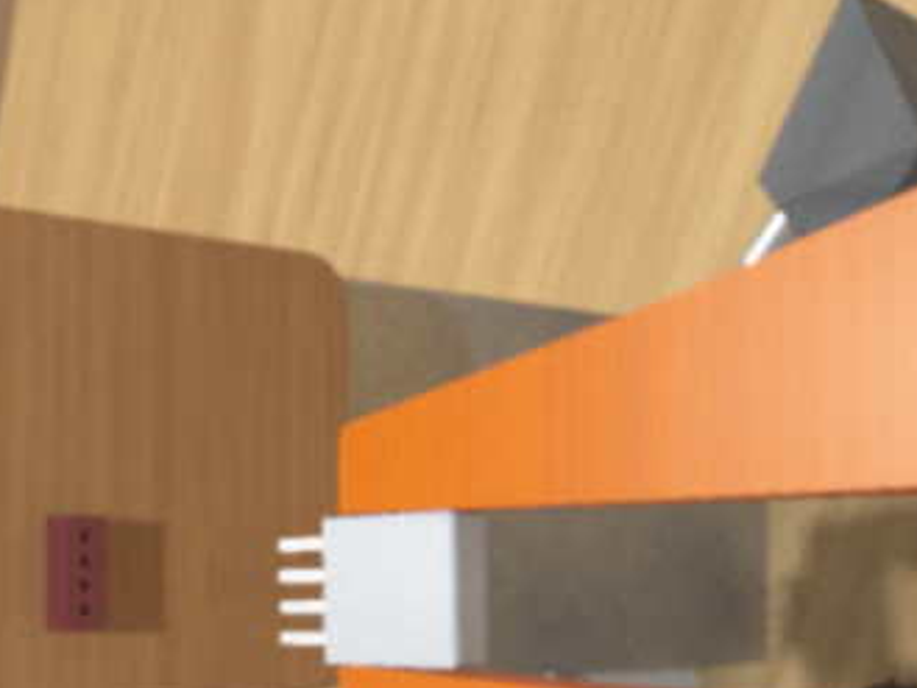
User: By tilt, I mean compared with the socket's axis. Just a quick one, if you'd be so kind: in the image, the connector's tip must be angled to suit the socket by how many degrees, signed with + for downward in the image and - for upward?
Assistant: -2°
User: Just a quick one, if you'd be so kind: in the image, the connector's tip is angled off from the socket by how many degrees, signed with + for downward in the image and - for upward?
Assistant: +2°
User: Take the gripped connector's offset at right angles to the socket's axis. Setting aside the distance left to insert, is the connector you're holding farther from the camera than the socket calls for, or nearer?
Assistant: Farther
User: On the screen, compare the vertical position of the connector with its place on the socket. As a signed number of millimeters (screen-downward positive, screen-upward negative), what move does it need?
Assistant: -1 mm
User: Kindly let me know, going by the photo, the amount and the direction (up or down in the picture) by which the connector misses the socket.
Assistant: Down, 1 mm
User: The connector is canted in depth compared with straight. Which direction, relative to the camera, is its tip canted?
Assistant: Toward the camera
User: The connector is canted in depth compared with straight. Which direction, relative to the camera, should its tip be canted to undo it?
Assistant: Away from the camera
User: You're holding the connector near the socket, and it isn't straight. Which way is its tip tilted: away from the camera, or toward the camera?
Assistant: toward
